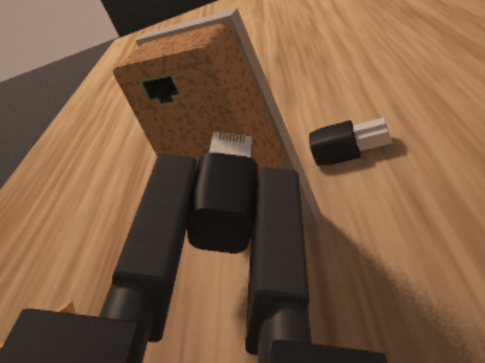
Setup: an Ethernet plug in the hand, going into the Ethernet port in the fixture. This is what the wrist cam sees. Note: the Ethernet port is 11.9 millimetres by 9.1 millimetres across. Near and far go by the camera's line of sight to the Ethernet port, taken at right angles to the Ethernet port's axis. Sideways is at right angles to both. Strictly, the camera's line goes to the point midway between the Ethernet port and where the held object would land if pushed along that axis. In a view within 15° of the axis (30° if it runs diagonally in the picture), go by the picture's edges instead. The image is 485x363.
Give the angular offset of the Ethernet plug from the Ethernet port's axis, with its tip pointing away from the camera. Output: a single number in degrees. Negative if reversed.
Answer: 14

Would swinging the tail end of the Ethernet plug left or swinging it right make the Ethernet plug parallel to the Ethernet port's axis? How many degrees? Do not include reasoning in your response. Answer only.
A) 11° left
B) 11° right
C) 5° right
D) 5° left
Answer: A

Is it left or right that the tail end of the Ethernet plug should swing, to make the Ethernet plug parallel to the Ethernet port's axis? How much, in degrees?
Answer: left, 11°

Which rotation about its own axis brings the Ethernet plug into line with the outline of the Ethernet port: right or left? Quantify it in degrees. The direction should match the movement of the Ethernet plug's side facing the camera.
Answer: left, 29°

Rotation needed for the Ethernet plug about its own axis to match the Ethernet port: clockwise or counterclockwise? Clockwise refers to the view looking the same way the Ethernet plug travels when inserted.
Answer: counterclockwise
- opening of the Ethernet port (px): (160, 88)
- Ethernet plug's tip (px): (231, 142)
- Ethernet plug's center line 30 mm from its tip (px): (221, 213)
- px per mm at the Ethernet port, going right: 3.0
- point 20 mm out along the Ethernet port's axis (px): (127, 123)
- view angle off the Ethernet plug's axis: 34°
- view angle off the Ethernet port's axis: 44°
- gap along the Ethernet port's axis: 10.1 mm
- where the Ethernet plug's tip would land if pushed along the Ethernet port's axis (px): (242, 123)
